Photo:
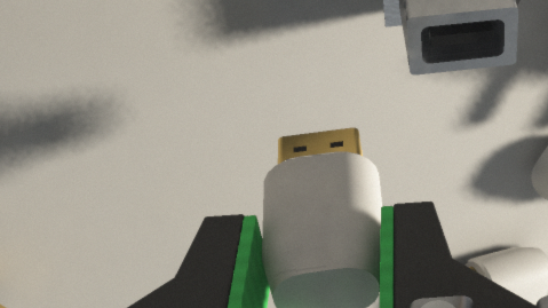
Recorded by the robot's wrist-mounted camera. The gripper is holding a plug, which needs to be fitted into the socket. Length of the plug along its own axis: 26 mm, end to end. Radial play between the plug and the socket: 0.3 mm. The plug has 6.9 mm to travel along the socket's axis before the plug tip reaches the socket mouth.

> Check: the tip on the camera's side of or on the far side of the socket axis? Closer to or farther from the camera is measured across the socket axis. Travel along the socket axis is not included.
far side
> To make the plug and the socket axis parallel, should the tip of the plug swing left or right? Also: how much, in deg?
0 deg
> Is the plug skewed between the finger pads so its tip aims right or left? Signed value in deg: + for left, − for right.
5
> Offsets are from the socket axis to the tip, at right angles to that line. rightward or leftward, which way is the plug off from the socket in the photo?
leftward
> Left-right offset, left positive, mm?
22.7 mm
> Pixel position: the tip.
[320, 146]
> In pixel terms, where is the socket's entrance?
[463, 41]
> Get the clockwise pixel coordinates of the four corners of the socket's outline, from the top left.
[420, 27], [505, 18], [503, 55], [422, 64]
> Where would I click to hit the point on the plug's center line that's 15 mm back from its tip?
[324, 226]
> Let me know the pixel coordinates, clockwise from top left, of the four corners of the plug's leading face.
[276, 135], [358, 125], [362, 155], [283, 166]
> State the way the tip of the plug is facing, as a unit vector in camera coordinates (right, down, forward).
[-0.15, -0.63, 0.76]
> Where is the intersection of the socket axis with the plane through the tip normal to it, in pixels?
[470, 72]
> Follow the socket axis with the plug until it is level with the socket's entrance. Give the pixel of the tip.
[319, 113]
